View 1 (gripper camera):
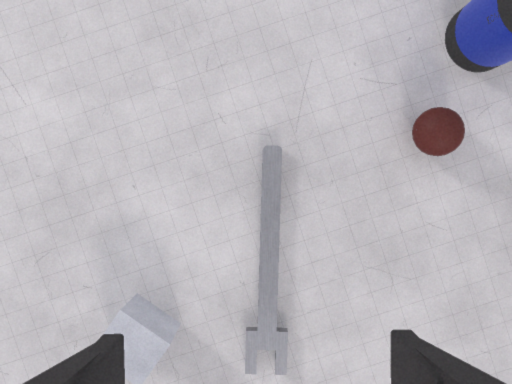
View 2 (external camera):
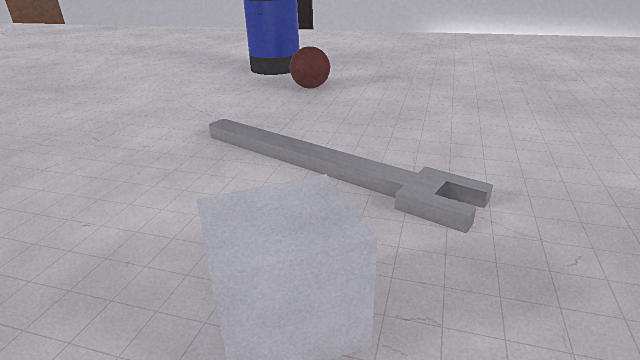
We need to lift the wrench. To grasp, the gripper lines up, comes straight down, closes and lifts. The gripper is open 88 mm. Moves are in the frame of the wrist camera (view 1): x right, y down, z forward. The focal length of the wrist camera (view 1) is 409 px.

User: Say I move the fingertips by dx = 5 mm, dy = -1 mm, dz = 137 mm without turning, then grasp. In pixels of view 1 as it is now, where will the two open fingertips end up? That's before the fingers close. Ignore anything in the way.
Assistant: (198, 275) and (329, 273)

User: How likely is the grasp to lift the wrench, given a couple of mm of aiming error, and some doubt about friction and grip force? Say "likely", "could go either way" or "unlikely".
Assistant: unlikely

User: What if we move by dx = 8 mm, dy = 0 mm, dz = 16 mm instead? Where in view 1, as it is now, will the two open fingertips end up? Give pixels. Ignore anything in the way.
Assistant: (161, 344) and (397, 341)

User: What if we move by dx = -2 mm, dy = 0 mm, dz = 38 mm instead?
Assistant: (148, 326) and (355, 322)

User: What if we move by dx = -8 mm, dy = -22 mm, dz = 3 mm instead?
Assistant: (103, 295) and (363, 291)

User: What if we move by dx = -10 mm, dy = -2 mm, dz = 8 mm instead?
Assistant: (104, 349) and (355, 345)

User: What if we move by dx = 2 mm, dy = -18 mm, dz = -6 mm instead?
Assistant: (126, 314) and (402, 309)
